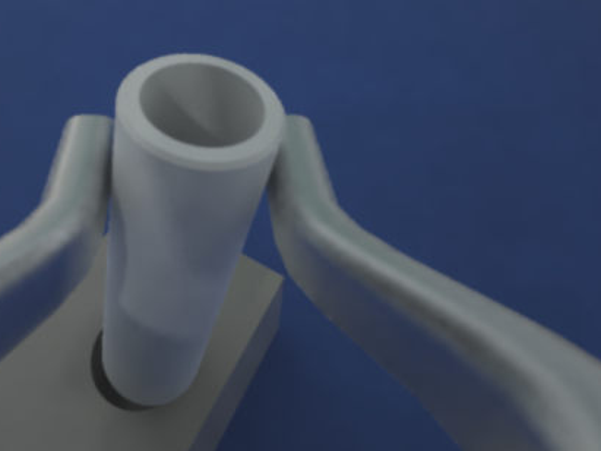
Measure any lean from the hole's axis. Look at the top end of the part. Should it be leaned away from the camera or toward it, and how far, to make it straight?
Away from the camera, 5 degrees
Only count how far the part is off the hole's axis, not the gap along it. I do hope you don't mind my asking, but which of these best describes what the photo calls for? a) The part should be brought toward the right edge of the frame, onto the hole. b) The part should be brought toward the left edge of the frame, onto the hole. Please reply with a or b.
b
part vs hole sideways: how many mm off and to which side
2.9 mm, right
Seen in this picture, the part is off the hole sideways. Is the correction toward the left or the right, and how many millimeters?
Toward the left, 2.9 mm
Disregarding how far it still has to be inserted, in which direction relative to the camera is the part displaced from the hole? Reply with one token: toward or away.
toward
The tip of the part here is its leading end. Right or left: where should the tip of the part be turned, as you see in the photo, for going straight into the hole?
right
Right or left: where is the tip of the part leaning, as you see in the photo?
left
